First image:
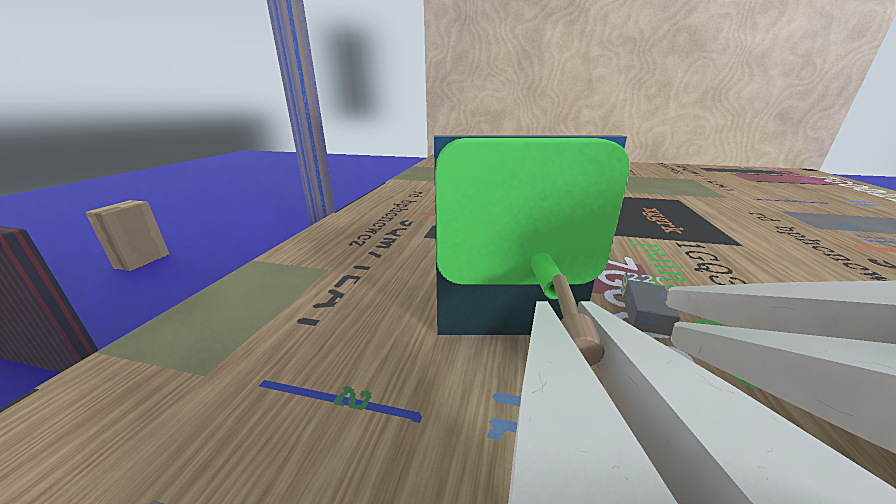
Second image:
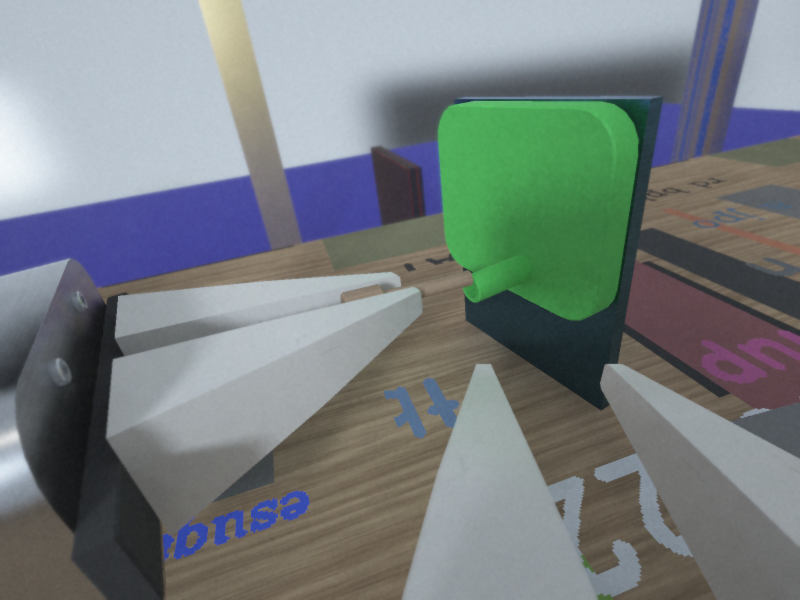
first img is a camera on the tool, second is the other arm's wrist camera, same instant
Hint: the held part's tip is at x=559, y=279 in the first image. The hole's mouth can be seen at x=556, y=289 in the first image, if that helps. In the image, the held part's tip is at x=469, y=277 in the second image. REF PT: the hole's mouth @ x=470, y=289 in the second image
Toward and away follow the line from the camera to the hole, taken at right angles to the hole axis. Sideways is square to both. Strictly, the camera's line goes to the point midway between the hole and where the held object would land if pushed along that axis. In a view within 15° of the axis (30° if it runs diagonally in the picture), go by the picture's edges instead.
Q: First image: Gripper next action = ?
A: Swing the held part's rear end 6 deg right and 7 deg away from the camera, pivoting on its tip. Shift the held part 2.7 mm left and 3.7 mm away from the camera. Then guide it straight in.
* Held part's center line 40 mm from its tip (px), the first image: x=583, y=349
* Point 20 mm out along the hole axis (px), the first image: x=574, y=322
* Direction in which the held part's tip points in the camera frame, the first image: [0.15, -0.39, 0.91]
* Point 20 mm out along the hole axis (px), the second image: x=419, y=310
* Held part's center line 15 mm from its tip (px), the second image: x=426, y=288
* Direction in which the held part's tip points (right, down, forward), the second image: [0.93, -0.24, 0.28]
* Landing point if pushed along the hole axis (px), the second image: x=470, y=277
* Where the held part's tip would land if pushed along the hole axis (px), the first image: x=558, y=279
